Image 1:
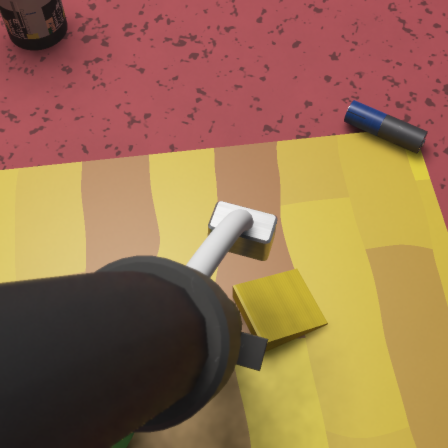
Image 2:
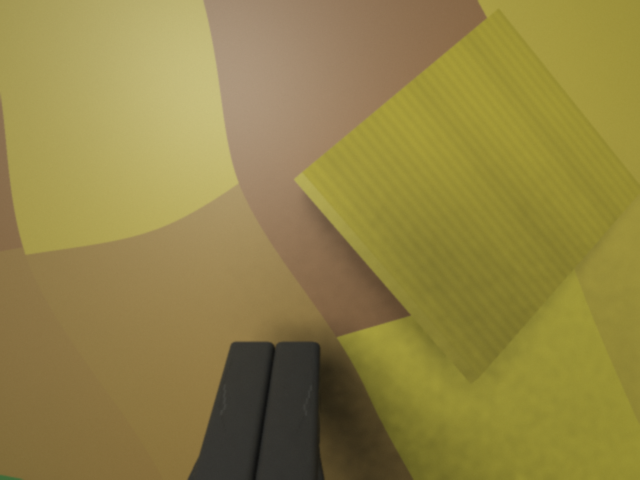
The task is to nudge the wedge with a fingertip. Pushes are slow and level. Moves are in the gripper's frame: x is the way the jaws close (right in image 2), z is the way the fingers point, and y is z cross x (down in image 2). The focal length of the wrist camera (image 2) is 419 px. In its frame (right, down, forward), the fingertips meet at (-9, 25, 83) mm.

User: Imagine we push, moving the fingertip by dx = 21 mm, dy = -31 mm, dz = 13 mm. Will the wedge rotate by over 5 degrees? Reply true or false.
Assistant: true
